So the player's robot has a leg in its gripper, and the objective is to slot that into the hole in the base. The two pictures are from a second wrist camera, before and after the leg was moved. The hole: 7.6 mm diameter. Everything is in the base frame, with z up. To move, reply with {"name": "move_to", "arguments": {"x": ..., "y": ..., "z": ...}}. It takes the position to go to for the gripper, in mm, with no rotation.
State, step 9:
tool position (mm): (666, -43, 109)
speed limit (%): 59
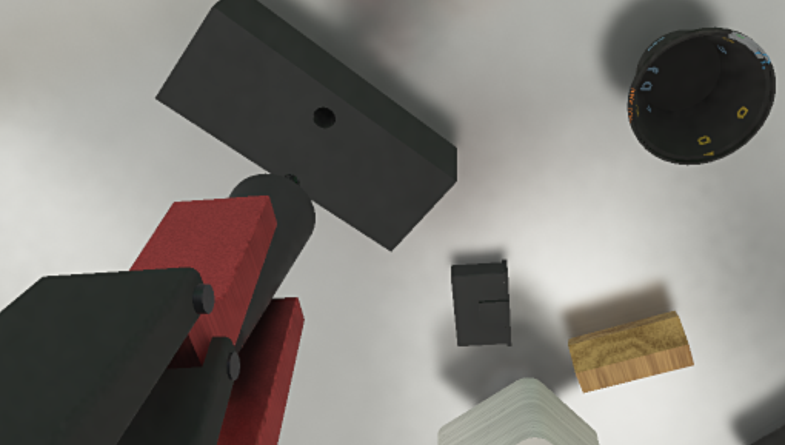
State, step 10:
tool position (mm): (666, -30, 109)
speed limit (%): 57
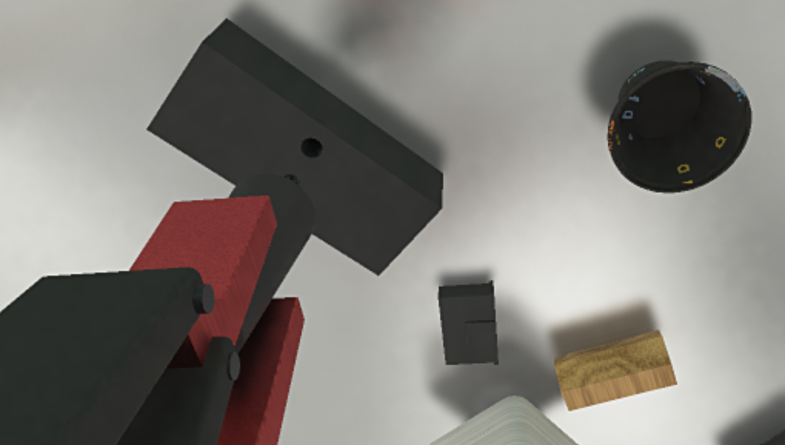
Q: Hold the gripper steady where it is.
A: {"name": "move_to", "arguments": {"x": 666, "y": -30, "z": 109}}

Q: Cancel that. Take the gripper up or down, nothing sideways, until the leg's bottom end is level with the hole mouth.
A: {"name": "move_to", "arguments": {"x": 666, "y": -30, "z": 80}}
